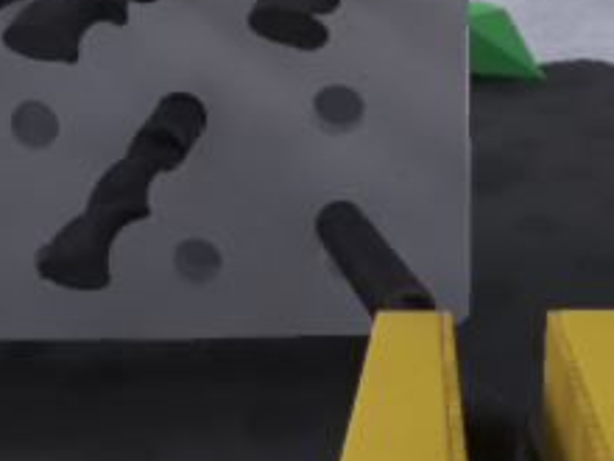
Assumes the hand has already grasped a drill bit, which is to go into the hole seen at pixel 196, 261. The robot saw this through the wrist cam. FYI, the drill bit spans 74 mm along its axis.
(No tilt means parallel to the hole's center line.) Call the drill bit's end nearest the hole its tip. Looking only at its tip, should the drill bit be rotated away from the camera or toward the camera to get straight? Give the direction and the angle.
Toward the camera, 7°

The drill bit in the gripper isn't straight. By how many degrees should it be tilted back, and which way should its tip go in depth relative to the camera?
7°, tip toward the camera

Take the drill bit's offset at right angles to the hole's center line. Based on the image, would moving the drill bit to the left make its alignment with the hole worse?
No

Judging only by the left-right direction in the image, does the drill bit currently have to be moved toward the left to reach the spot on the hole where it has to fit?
Yes

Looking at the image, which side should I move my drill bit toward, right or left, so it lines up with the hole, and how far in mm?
Left, 19 mm

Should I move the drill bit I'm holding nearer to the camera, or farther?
I should move it farther.

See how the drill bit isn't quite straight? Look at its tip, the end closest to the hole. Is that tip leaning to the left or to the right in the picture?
Left
